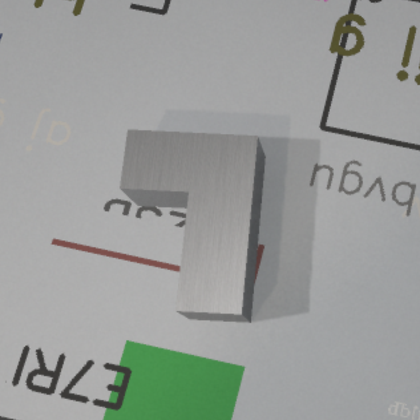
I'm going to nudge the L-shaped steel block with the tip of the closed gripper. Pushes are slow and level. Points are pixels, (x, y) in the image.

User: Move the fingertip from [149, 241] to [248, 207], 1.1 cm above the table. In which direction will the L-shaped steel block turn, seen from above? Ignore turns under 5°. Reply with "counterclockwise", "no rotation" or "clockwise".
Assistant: counterclockwise
